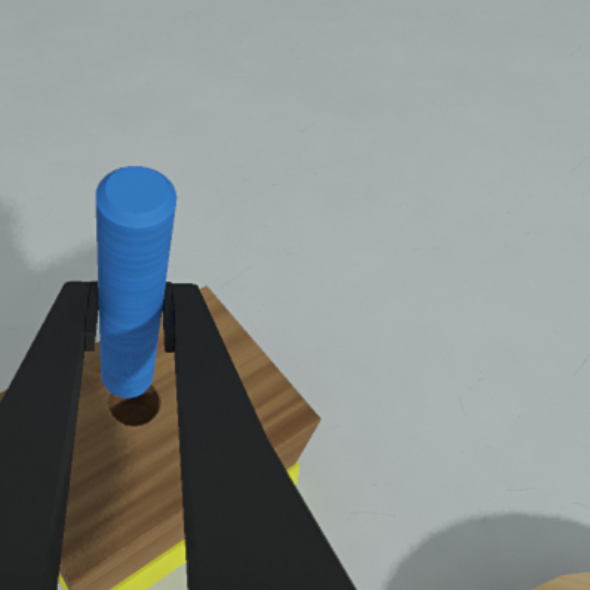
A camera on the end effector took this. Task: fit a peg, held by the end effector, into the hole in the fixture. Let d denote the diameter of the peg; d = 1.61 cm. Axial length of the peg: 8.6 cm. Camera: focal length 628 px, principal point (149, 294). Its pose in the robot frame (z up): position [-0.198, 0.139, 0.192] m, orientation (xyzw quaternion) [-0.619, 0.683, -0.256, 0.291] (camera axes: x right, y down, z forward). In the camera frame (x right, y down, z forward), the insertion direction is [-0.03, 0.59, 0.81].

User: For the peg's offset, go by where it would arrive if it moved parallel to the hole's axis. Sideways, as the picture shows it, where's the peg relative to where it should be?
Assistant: Too far left
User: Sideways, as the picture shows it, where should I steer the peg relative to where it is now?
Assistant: Further right
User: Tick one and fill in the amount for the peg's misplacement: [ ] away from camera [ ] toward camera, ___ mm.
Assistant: Away from camera, 2 mm
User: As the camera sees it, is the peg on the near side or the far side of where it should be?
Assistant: the far side
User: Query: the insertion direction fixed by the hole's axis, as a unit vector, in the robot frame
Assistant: [0.17, 0.09, -0.98]
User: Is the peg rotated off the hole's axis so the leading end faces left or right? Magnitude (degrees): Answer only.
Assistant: left, 1.4°
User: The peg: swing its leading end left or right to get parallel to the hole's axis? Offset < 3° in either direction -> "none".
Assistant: none
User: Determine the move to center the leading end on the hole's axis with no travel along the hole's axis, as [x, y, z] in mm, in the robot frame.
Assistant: [-1.6, -2.2, -0.5]
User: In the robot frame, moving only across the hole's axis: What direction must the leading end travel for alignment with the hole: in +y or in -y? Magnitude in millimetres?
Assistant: -y, 2 mm
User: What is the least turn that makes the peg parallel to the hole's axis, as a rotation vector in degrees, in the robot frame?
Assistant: [-1, 4, 0]
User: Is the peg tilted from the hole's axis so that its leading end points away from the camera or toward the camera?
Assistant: away
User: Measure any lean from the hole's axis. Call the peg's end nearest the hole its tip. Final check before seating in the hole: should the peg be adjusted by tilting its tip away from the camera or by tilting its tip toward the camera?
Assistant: It should be adjusted by tilting its tip 3.8° toward the camera.
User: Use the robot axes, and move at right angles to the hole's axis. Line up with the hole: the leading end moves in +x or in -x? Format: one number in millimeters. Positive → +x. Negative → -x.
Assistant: -2
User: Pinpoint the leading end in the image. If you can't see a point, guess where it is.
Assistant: (127, 376)
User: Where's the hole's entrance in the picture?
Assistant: (134, 401)
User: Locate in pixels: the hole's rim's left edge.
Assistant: (108, 401)
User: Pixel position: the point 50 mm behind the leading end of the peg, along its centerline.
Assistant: (131, 289)
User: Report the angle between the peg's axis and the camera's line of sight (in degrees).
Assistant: 24.8°
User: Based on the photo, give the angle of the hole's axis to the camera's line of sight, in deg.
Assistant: 26.3°
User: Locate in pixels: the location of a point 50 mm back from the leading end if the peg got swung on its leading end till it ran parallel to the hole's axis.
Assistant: (126, 278)
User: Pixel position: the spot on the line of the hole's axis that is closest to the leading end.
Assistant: (134, 380)
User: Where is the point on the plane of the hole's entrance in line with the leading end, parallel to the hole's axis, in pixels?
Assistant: (127, 397)
